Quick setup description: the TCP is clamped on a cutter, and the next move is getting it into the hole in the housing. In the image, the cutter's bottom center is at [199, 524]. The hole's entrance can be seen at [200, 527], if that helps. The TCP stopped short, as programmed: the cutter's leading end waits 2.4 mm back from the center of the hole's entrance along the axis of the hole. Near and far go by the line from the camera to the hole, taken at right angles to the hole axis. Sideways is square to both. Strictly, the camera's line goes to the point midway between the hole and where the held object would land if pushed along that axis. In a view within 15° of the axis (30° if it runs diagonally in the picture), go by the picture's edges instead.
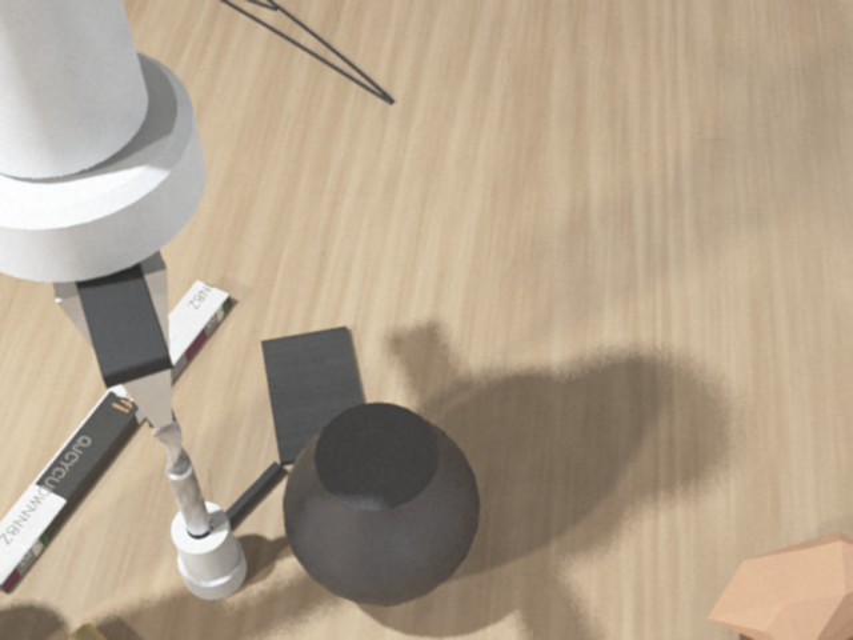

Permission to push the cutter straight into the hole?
Yes. It's lined up and straight, so slide it straight in.
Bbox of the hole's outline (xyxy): [186, 514, 213, 539]
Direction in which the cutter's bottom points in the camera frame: [0.01, 0.61, 0.79]
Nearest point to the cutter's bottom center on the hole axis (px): [199, 524]
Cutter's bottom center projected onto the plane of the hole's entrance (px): [200, 527]
